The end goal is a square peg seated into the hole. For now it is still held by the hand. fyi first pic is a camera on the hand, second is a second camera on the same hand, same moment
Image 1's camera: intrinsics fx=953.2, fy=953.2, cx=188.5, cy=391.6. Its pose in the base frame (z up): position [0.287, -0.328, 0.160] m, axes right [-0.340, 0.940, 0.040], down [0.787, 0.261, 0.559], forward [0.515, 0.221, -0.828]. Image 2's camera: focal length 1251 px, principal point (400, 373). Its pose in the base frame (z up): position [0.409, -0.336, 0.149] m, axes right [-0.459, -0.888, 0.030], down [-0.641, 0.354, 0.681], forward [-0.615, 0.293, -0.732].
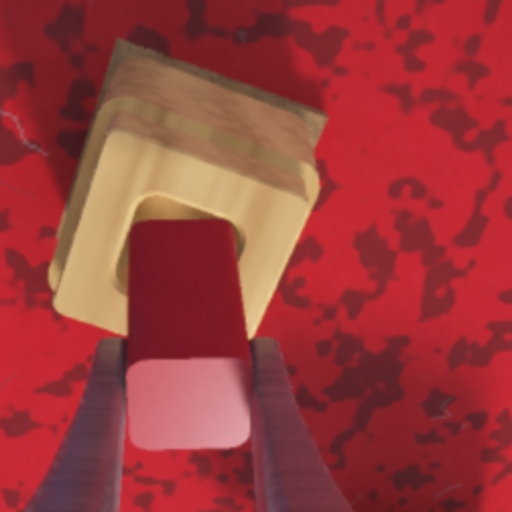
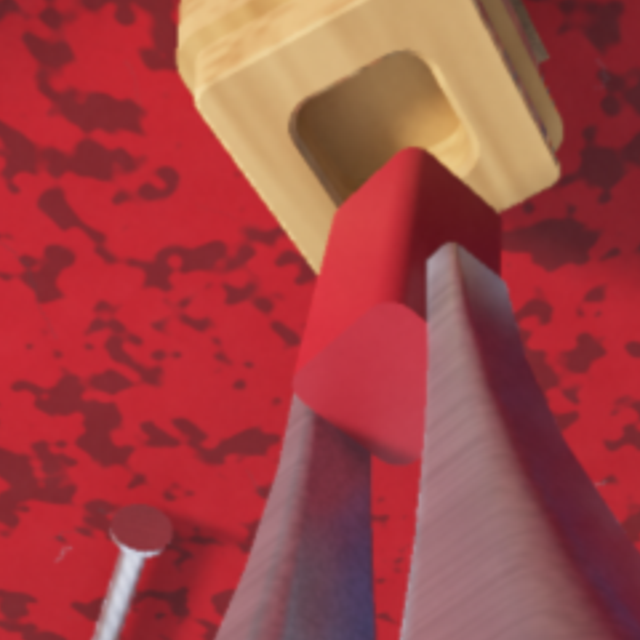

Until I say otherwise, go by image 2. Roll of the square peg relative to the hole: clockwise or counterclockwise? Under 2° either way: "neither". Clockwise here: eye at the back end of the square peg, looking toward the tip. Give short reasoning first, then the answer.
Across its tip, its midline runs from (367, 181) to (465, 265)
Matched to the hole, that would run from (385, 169) to (446, 275)
So it's rolled about 20° counterclockwise
So: counterclockwise

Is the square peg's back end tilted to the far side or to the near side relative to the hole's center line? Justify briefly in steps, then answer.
Tip at (417, 224)
20 mm back along its center line: (401, 336)
If it were straight, that would be at (442, 347)
The difference has a component of 15.6 px to the near side
At about 8.51 px/mm, that's 15.6 / 8.51 = 1.8 mm
Its back end leans asin(1.8 / 20) = 5° that way, so its tip points to the far side
So: near side

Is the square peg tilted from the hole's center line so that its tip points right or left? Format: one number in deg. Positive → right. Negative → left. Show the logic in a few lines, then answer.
Tip at (417, 224)
20 mm back along its center line: (401, 336)
If it were straight, that would be at (442, 347)
The difference has a component of 38.5 px left
At about 11.07 px/mm, that's 38.5 / 11.07 = 3.5 mm
Its back end leans asin(3.5 / 20) = 10° that way, so its tip points right
So: +10

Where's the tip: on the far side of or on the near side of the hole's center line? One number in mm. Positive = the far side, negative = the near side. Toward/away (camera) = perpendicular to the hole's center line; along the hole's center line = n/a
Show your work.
Image 2: tip at (417, 224), hole at (385, 139)
Image 1: tip at (181, 263), hole at (176, 257)
Let g be the gap along the axis, d the offset away from image 2's camera, and s the offset to the right in image 2
s ≈ 1.5 mm
In image 2 it looks 9.0 mm out along the axis: 0.51 g + 0.86 d - 0.01 s = 9.0
In image 1 it looks 0.7 mm out along the axis: 0.42 g - 0.78 d - 0.46 s = 0.7
Solving: g = 10.8 mm, d = 4.1 mm
So: +4.1

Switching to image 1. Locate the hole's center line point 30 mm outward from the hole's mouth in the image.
(163, 362)

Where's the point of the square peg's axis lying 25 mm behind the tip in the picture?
(188, 390)

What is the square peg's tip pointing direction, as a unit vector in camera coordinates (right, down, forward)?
[-0.04, -0.68, 0.73]

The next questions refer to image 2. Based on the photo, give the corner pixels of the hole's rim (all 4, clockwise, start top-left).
(283, 116), (417, 45), (481, 161), (356, 224)

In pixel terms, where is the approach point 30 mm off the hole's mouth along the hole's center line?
(417, 310)

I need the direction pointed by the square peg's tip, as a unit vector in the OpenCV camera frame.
[0.08, -0.60, 0.79]

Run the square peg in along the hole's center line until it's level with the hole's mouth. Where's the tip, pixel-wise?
(405, 168)

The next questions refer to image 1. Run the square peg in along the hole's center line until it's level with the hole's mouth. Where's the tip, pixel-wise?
(184, 231)

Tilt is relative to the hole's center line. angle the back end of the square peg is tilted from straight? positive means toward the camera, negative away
-10°

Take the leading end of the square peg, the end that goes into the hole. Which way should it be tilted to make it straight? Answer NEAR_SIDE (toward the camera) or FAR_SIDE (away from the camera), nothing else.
FAR_SIDE
